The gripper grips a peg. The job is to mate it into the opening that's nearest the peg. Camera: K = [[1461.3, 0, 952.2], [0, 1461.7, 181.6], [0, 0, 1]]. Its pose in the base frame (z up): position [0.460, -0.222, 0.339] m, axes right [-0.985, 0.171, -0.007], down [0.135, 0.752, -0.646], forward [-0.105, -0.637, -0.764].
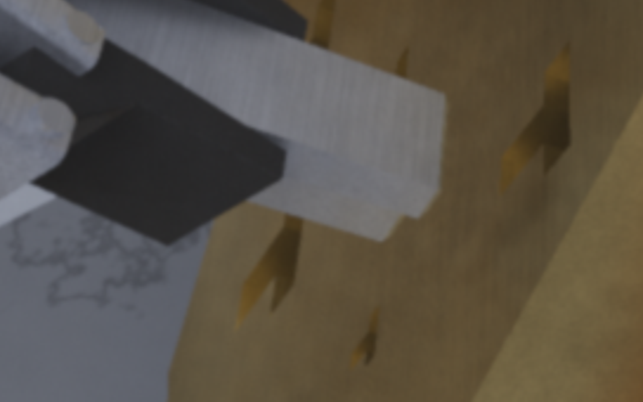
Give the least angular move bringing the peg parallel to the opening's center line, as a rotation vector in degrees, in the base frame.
[-1, -1, 1]
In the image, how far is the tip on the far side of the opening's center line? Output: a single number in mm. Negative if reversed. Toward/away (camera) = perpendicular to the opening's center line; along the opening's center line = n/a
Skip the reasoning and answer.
+12.2
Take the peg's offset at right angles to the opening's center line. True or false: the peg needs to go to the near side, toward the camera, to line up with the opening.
True
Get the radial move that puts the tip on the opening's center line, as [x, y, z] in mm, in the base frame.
[-11.7, -0.9, 13.8]
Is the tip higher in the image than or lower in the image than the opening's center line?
lower
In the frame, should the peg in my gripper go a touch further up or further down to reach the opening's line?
up
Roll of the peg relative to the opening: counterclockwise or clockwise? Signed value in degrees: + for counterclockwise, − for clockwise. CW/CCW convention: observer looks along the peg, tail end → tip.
+4
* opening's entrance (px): [534, 135]
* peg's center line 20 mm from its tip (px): [288, 142]
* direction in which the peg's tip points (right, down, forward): [0.77, 0.32, 0.55]
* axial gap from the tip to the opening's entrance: 10.4 mm
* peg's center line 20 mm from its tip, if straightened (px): [288, 144]
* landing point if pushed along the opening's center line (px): [480, 205]
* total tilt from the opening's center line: 2 degrees
